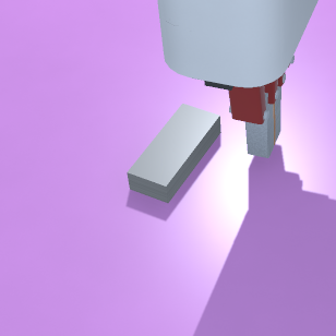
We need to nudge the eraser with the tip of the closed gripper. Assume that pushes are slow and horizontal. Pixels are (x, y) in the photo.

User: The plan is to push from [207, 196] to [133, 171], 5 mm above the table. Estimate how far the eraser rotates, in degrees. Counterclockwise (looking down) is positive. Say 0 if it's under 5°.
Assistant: -50
